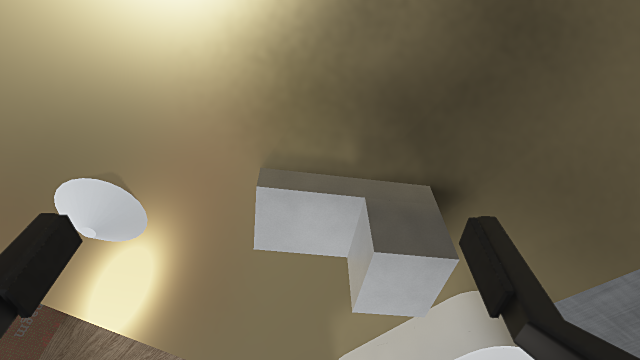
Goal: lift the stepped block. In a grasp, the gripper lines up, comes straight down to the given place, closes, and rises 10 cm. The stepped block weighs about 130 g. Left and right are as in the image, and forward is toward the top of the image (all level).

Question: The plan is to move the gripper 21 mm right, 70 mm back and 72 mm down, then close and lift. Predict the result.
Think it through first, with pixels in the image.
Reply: Open fingertips: (245, 220) and (424, 222)
Their height above the table: 22 mm
Way in: a finger hits the stepped block at (446, 262).
Answer: A finger hits the stepped block on the way in.
